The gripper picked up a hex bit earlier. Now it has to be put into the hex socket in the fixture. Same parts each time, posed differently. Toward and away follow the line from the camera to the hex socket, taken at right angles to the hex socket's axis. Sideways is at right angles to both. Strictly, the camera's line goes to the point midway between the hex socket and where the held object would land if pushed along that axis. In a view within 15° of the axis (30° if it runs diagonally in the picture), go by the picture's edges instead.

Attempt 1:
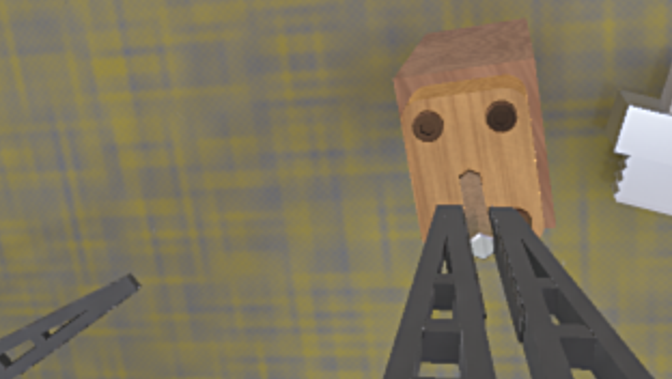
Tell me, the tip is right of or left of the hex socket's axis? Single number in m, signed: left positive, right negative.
0.0000

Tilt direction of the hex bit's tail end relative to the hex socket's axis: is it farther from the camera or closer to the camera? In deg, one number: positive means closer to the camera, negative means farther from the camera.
+1

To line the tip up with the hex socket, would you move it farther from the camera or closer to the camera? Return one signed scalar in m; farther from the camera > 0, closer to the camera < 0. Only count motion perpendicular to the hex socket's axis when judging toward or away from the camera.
0.0000

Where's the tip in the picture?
(470,182)

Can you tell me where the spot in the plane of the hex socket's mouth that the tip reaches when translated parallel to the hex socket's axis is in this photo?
(470,180)

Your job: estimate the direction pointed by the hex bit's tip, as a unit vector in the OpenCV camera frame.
[0.05, -0.26, 0.96]

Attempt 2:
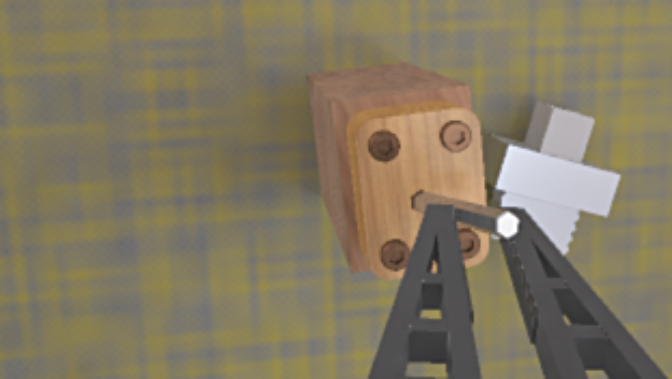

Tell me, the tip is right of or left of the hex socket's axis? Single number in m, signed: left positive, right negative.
0.0000

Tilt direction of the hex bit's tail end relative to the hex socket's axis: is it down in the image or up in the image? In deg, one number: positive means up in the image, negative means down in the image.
+7

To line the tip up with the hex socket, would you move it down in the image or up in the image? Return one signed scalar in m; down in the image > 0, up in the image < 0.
0.0000

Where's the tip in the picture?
(422,202)

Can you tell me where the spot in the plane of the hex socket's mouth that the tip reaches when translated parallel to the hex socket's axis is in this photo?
(421,201)

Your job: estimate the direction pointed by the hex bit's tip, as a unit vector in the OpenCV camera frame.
[-0.37, -0.03, 0.93]

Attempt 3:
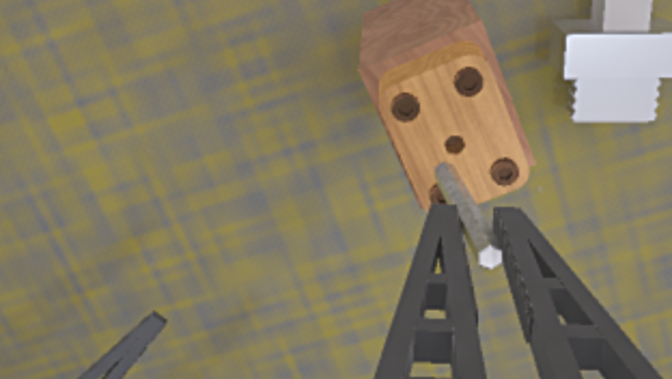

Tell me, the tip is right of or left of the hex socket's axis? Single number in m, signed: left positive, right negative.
+0.0035

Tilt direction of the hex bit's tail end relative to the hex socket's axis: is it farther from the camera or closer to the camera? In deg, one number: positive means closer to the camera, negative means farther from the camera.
-5

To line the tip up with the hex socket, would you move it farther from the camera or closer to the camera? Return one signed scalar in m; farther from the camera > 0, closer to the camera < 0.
+0.0017

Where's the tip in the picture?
(443,170)

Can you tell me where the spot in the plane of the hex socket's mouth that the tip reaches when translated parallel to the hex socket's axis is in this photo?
(437,142)

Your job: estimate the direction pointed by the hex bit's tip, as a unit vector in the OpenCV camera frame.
[-0.16, -0.39, 0.90]

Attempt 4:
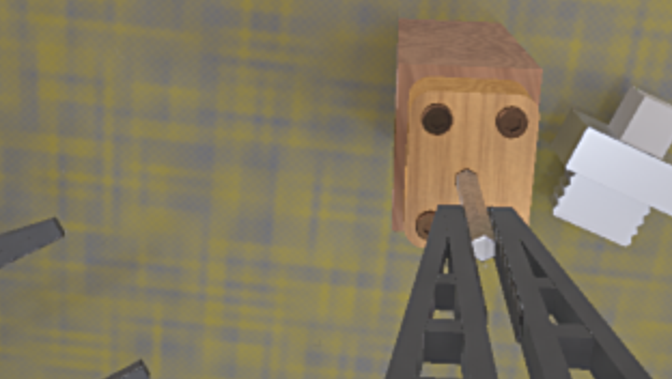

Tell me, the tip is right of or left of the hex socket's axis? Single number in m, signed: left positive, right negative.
0.0000

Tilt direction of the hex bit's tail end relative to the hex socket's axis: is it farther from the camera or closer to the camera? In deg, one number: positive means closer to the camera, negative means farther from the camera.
0

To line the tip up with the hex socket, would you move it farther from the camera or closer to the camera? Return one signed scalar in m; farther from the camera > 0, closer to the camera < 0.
0.0000

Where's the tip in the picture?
(466,179)

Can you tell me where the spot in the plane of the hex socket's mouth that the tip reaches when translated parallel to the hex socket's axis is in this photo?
(466,179)

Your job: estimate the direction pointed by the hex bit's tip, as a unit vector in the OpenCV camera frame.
[0.02, -0.29, 0.96]

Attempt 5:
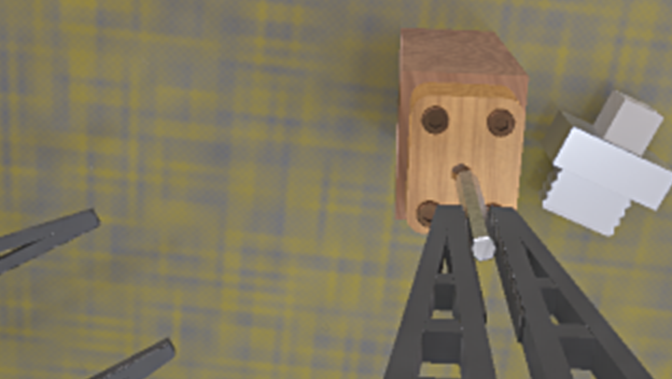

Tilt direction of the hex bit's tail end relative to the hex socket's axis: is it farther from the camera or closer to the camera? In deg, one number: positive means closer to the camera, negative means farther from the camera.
0

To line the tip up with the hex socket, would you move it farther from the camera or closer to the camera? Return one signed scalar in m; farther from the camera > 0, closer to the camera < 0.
+0.0058

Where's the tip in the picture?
(466,179)

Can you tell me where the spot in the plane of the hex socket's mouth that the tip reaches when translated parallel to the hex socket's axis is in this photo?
(458,149)

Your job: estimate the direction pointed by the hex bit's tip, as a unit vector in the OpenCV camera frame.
[0.02, -0.29, 0.96]

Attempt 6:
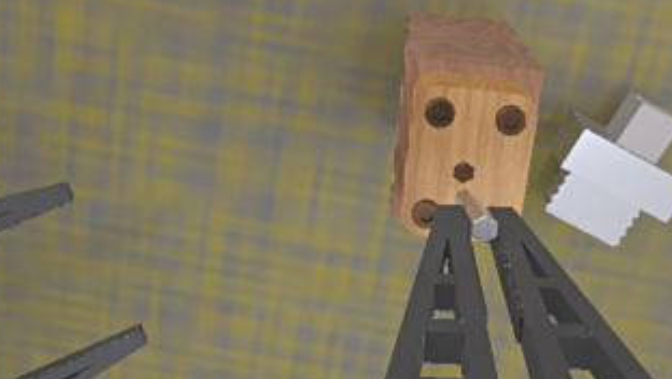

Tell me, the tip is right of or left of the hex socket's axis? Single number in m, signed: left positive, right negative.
+0.0007

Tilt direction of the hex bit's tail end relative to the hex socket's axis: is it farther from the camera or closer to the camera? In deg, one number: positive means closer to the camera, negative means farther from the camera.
+13

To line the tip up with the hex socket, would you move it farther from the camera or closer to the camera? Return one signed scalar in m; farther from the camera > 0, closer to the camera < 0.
-0.0031

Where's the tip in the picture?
(464,199)

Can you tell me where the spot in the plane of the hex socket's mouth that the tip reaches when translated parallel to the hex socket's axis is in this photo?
(462,186)

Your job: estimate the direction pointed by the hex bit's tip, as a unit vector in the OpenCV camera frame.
[0.01, -0.07, 1.00]

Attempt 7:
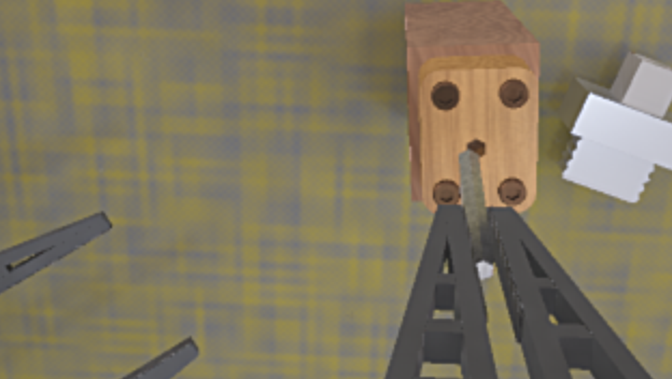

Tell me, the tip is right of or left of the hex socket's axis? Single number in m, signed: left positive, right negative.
+0.0022

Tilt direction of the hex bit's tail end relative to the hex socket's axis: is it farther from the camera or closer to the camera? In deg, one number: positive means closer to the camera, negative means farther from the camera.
-13

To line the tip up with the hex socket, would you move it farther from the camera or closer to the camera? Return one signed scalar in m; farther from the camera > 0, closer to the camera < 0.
+0.0045

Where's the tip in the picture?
(467,158)

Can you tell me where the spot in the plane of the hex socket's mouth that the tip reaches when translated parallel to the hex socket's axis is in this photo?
(461,133)

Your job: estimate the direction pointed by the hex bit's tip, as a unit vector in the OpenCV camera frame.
[0.02, -0.54, 0.84]

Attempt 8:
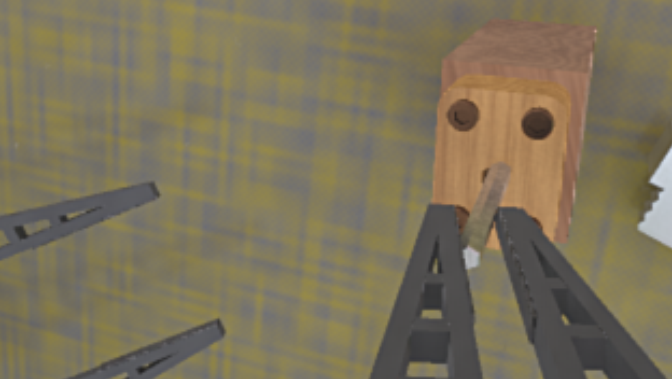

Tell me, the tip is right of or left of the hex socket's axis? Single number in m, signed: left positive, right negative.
-0.0010

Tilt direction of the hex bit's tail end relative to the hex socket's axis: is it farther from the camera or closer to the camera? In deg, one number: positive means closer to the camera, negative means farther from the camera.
-8

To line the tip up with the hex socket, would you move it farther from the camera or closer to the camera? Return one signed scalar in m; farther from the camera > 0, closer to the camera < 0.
+0.0026

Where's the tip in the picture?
(501,170)

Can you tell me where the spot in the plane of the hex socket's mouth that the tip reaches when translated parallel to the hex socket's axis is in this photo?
(501,169)

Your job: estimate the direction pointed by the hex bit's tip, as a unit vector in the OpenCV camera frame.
[0.30, -0.40, 0.86]
